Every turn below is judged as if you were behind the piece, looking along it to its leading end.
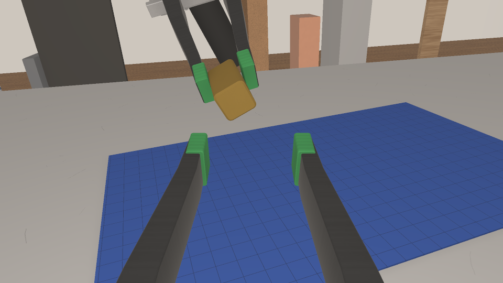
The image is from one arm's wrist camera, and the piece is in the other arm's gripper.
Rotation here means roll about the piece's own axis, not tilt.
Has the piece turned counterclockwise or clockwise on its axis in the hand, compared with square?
clockwise
